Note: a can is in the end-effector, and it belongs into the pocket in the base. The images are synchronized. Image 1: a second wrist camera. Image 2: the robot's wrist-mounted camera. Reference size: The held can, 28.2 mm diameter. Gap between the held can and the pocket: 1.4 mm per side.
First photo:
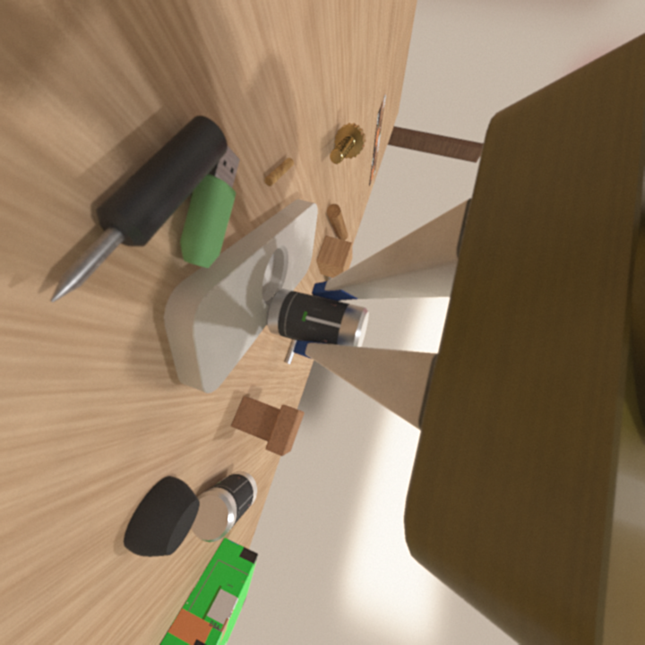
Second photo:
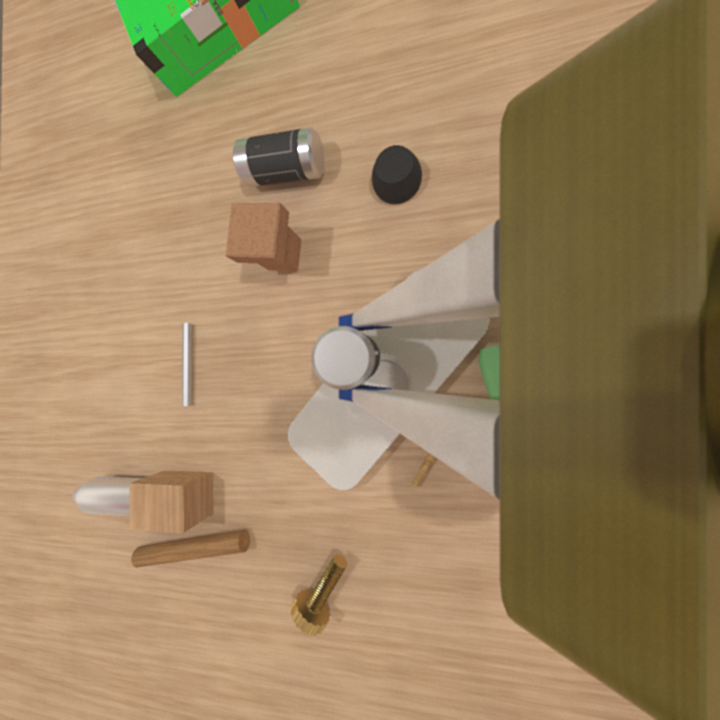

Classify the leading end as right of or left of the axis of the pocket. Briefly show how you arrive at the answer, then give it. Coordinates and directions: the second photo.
Leading end at [357, 357], pocket at [382, 385]
Gap along the axis ≈ 2.5 mm
Pushed straight in, it lands at [358, 357]
Its miss has a component of 24.1 px left
Scale that way ≈ 1.64 px/mm
Offset = 24.1 / 1.64 = 14.7 mm
Final answer: Left
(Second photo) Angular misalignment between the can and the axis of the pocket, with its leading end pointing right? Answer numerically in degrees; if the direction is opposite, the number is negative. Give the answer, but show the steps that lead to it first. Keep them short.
Leading end at [357, 357]
50 mm back along its center line: [342, 357]
If it were straight, that would be at [332, 353]
The difference has a component of 10.3 px right
At about 2.13 px/mm, that's 10.3 / 2.13 = 4.8 mm
Its back end leans asin(4.8 / 50) = 6° that way, so its leading end points left
Final answer: -6
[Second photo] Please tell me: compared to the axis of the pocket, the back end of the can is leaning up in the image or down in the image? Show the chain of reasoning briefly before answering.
Leading end at [357, 357]
50 mm back along its center line: [342, 357]
If it were straight, that would be at [332, 353]
The difference has a component of 5.0 px down in the image
At about 2.22 px/mm, that's 5.0 / 2.22 = 2.3 mm
Its back end leans asin(2.3 / 50) = 3° that way, so its leading end points up in the image
Final answer: Down
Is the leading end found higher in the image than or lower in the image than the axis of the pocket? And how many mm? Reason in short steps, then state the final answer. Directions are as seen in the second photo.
Leading end at [357, 357], pocket at [382, 385]
Gap along the axis ≈ 2.5 mm
Pushed straight in, it lands at [358, 357]
Its miss has a component of 27.9 px up in the image
Scale that way ≈ 1.67 px/mm
Offset = 27.9 / 1.67 = 16.7 mm
Final answer: 16.7 mm higher
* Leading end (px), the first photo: [276, 310]
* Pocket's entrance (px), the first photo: [276, 275]
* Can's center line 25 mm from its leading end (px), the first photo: [314, 320]
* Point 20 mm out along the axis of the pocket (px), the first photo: [309, 285]
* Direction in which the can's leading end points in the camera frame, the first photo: [-0.94, -0.24, 0.26]
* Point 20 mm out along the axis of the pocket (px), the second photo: [376, 387]
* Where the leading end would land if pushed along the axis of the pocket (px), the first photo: [272, 309]
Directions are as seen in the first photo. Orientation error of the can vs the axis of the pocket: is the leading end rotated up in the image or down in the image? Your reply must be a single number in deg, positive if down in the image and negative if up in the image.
4
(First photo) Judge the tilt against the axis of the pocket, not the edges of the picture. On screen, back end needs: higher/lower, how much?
Lower, 4°
